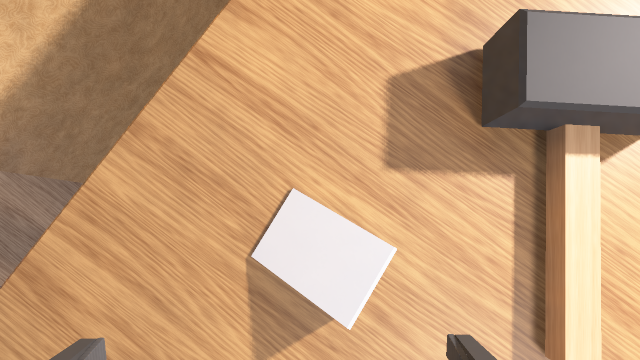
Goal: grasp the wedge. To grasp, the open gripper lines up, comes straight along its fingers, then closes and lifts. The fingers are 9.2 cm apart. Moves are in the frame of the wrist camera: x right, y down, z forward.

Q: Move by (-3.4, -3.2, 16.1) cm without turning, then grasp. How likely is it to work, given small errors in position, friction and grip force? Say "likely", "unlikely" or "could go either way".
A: unlikely

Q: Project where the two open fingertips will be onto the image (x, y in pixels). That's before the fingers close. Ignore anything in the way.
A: (180, 200) and (320, 199)

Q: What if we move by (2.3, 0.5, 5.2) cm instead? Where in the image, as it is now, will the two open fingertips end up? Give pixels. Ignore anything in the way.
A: (232, 308) and (464, 306)
